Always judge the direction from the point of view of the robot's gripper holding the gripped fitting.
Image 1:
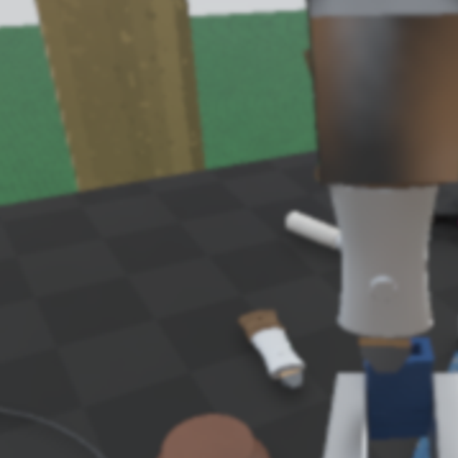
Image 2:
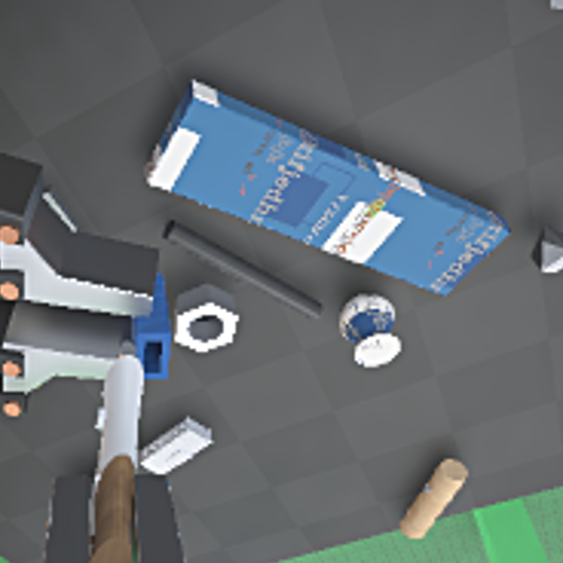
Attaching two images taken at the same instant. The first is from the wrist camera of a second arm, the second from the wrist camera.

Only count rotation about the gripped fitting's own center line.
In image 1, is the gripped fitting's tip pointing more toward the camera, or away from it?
away

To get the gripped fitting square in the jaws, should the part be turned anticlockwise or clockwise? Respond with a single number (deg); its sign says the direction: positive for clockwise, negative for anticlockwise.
-7.6
